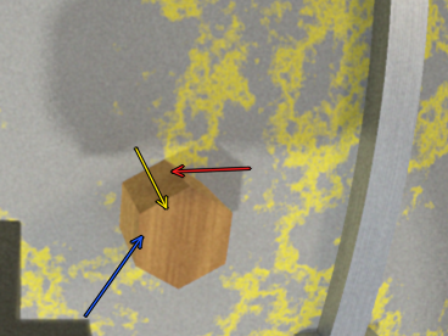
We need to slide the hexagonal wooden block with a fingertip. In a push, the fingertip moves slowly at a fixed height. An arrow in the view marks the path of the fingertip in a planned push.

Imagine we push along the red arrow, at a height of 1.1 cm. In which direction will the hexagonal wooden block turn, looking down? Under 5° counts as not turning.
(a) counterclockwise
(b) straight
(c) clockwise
a
